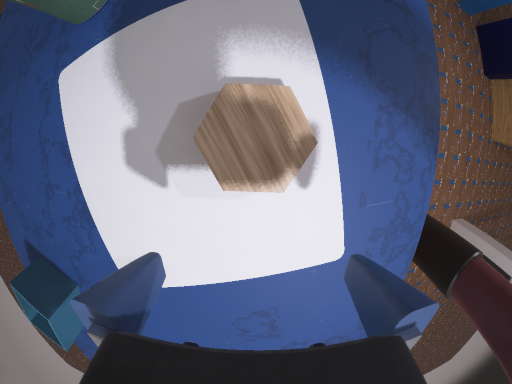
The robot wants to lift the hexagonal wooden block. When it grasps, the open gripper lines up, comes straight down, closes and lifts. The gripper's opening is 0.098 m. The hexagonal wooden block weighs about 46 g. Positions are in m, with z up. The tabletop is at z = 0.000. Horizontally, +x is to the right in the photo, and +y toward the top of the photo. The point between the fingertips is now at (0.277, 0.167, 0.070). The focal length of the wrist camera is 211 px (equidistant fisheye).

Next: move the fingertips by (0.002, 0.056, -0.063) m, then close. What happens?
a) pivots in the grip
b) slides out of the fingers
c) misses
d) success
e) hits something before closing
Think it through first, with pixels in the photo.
Open fingertips: (190, 145) and (326, 147)
Their height above the table: 0.007 m
Way in: clear.
The fingers overlap it by 0.011 m from their tips.
Width at the pads: 0.082 m
Once gripped, the pads press on it head-on.
Weight: about 46 g
Center of mass: (255, 138), 0.005 m horizontally from the middle of where it's gripped
The pads can hold that.
Answer: d
